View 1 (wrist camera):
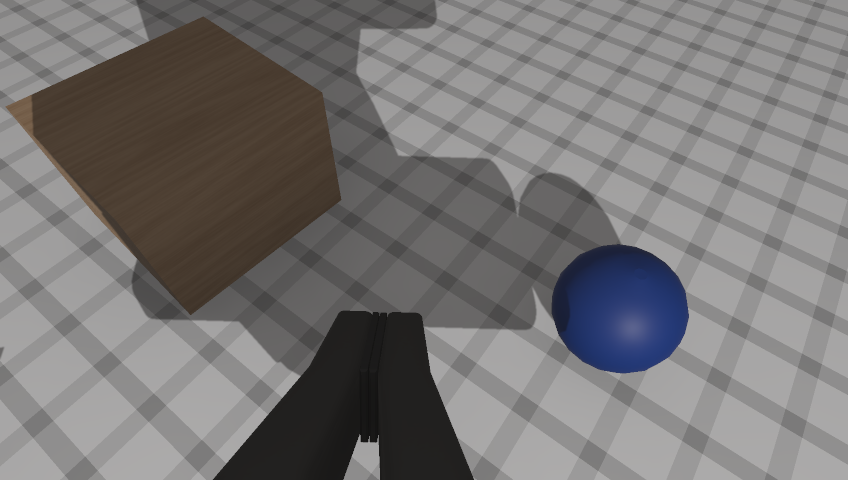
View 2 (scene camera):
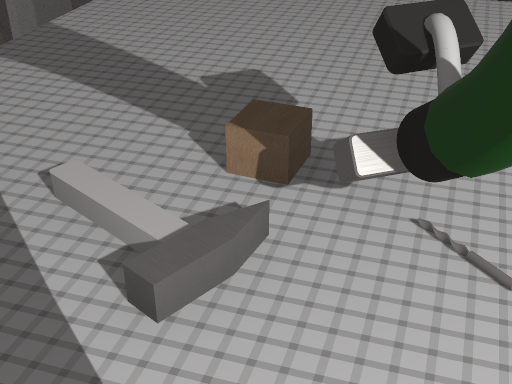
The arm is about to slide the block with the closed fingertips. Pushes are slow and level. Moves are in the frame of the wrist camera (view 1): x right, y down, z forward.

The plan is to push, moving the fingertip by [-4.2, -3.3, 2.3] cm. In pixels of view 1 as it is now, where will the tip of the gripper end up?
[246, 218]

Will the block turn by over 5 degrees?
No.
